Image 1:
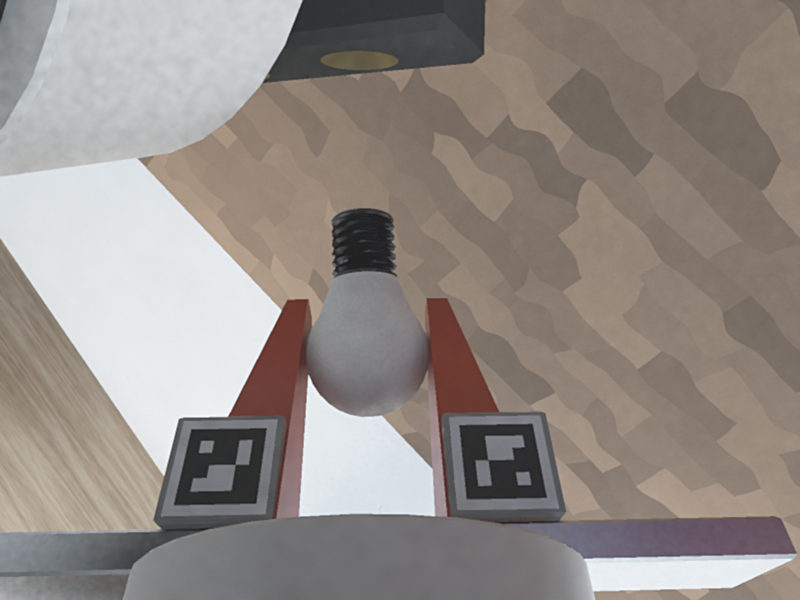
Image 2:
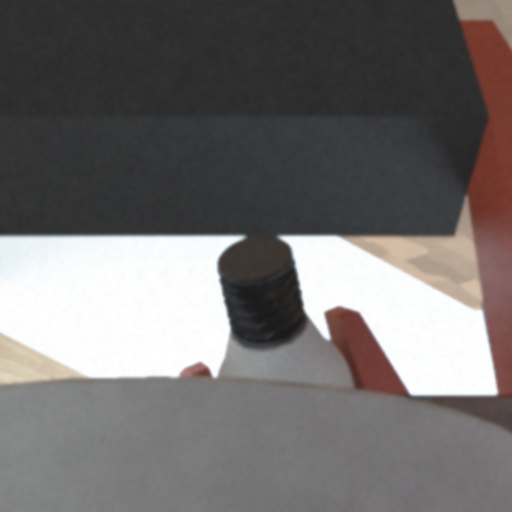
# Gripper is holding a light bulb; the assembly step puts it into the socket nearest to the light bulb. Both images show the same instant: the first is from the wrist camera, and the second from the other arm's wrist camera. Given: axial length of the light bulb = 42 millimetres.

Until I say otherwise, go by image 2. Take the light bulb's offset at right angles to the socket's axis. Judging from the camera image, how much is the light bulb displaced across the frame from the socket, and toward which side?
2.2 mm toward the left
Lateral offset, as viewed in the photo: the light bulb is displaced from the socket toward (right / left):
Left
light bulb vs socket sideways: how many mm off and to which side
2.2 mm, left
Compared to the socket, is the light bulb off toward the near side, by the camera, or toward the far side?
Toward the far side, 3.8 mm.
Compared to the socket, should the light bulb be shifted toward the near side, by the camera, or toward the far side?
Toward the near side, 3.8 mm.
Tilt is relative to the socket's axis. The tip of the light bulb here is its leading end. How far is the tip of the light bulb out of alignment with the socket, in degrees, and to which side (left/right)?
13 degrees, left
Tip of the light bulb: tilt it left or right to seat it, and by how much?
Right by 13°
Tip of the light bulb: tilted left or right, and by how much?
Left by 13°
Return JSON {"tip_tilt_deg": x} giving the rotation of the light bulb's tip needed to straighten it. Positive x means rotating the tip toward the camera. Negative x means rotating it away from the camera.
{"tip_tilt_deg": 21}
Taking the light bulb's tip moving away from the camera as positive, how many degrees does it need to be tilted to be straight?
-21°
